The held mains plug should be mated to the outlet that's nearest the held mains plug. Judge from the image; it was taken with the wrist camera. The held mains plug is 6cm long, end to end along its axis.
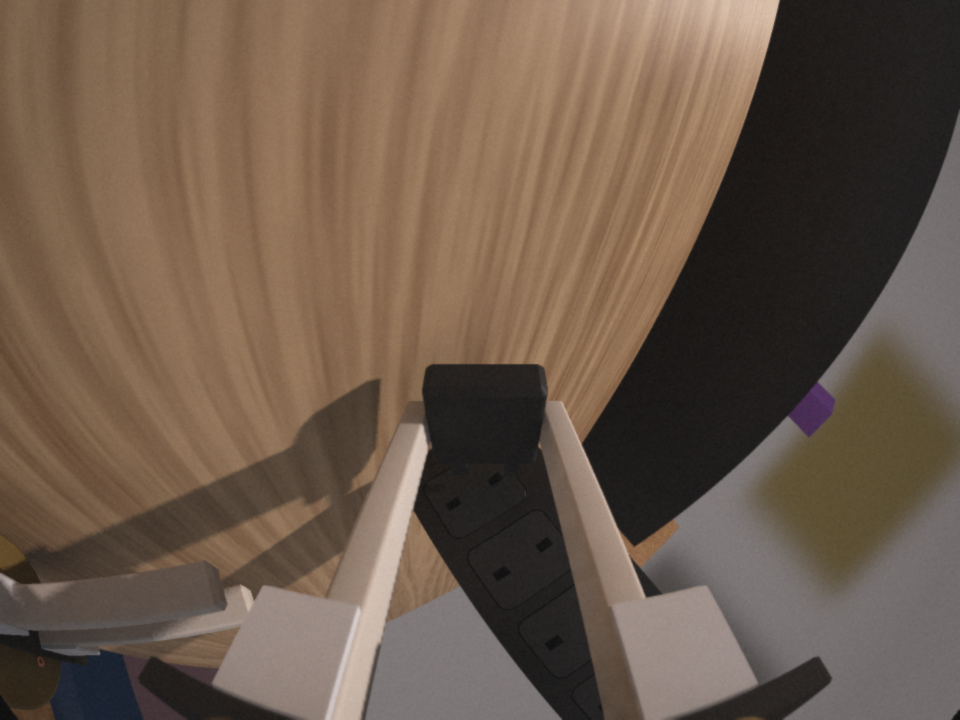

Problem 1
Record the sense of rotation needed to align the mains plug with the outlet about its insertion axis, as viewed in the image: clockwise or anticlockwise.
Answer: anticlockwise

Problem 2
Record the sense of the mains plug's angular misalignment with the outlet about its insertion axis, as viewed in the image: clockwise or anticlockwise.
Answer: clockwise

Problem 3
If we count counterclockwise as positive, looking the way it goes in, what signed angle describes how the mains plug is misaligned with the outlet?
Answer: -33°

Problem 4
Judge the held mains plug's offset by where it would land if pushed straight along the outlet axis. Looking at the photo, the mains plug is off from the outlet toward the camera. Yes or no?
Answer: No

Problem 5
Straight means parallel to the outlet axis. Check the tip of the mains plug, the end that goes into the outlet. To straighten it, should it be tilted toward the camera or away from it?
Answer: Away from it

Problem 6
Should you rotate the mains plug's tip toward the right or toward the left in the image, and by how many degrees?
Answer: Toward the right, 4°

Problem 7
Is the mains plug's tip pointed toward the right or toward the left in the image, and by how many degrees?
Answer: Toward the left, 4°

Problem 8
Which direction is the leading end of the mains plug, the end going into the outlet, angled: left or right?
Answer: left

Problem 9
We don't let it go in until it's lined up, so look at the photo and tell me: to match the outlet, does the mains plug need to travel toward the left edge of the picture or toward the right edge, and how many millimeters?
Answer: Toward the left edge, 6.0 mm
